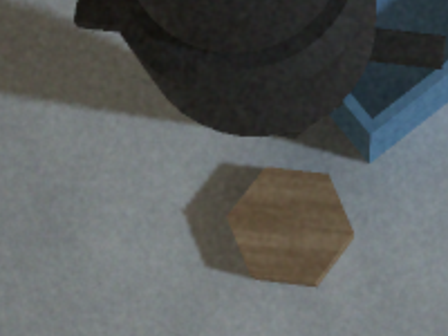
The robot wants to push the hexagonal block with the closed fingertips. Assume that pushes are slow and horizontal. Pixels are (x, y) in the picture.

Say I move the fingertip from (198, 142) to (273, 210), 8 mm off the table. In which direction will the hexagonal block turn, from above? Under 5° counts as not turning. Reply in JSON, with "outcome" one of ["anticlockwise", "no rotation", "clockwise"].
{"outcome": "no rotation"}
